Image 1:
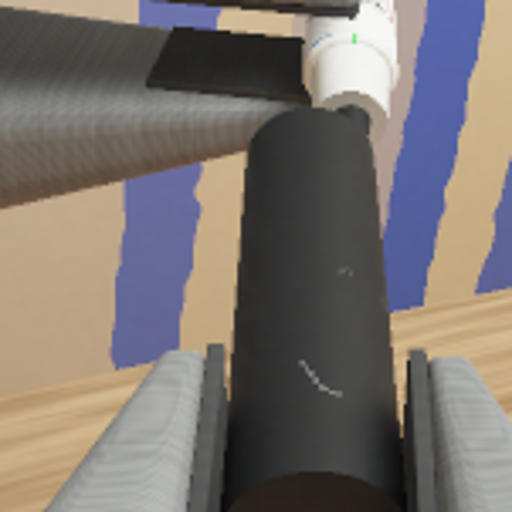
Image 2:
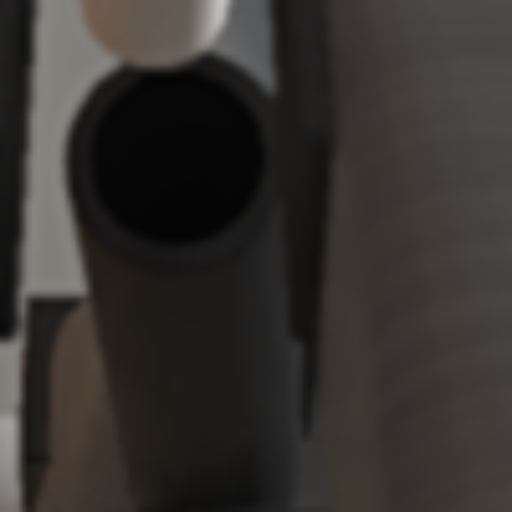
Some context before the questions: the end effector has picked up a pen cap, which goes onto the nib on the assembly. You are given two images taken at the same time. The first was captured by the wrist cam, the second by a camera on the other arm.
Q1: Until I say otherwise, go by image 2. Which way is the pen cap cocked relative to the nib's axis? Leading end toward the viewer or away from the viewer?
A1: Toward

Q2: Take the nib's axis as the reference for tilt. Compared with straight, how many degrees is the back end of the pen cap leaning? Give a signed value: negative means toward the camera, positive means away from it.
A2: +2°

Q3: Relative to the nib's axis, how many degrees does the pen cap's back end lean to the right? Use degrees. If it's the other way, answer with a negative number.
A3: +3

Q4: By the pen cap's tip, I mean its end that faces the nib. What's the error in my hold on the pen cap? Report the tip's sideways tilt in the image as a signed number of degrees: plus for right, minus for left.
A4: -3°

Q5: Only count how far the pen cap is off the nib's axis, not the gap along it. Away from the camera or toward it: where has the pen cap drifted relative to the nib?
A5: Toward it

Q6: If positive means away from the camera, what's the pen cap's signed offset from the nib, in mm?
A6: -4.7 mm
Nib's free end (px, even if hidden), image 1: [350, 155]
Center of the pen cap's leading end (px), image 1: [310, 161]
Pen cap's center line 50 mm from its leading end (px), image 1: [313, 475]
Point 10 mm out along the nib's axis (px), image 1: [350, 205]
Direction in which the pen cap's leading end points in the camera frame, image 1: [-0.03, -0.47, 0.88]
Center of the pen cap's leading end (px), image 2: [177, 155]
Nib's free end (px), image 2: [153, 57]
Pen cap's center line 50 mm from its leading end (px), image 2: [209, 427]
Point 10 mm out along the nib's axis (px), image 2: [153, 130]
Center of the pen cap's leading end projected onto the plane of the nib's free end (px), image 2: [177, 127]
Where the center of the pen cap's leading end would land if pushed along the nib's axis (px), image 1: [310, 144]

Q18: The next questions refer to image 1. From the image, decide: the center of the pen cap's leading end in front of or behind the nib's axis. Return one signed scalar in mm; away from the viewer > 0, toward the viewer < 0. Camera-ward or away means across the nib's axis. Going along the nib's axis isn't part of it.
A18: -1.6
